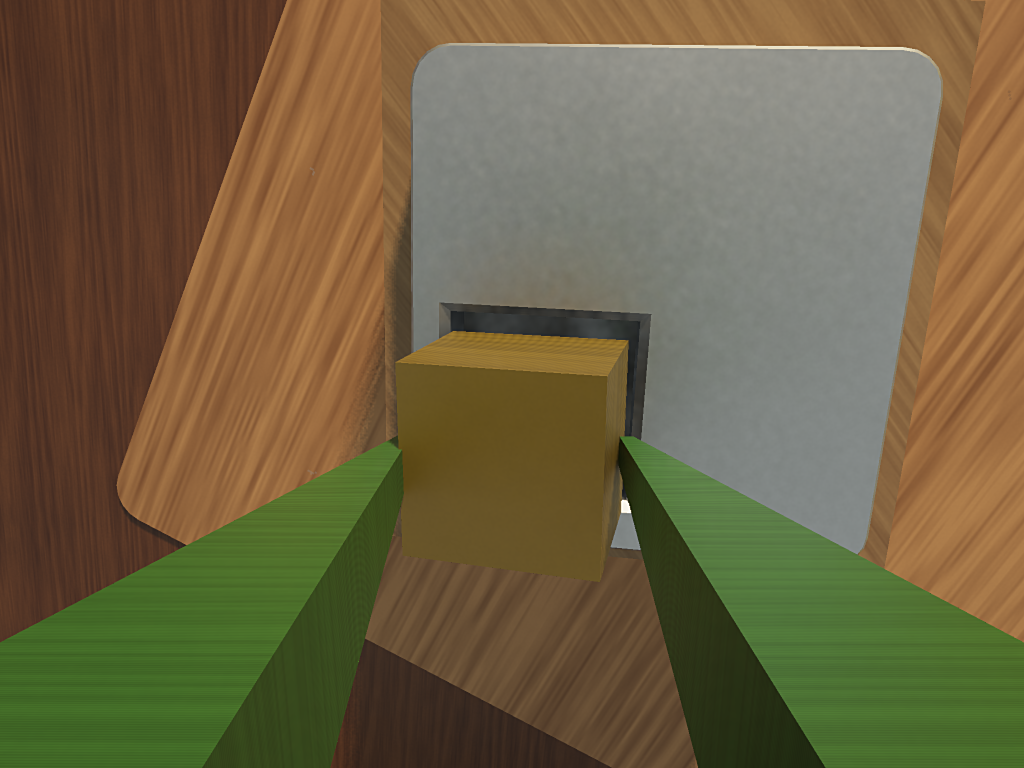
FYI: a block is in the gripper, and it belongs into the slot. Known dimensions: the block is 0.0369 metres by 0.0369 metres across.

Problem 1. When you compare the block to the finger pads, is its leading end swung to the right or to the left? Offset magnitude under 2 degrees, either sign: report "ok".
right
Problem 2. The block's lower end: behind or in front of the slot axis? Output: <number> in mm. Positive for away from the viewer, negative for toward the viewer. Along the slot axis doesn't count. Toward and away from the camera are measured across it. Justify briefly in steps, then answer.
Leading end at [537, 421], slot at [539, 409]
Gap along the axis ≈ 2.5 mm
Pushed straight in, it lands at [538, 417]
Its miss has a component of 7.7 px away from the viewer
Scale that way ≈ 4.44 px/mm
Offset = 7.7 / 4.44 = 1.7 mm
Answer: 1.7
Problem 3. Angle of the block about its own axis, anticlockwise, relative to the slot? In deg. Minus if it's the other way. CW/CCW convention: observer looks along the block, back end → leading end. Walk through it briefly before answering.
Across its leading end, its midline runs from [454, 414] to [624, 428]
Matched to the slot, that would run from [454, 412] to [624, 431]
So it's rolled about 2° anticlockwise
Answer: 2
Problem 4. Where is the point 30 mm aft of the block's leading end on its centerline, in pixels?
[498, 471]
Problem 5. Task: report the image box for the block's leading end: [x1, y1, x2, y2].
[453, 331, 628, 511]
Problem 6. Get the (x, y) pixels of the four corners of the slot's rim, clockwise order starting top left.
[448, 312], [640, 323], [626, 504], [446, 488]
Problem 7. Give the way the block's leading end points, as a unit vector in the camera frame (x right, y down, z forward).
[0.26, -0.24, 0.93]
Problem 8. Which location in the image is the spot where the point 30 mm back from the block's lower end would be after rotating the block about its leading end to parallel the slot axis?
[519, 473]
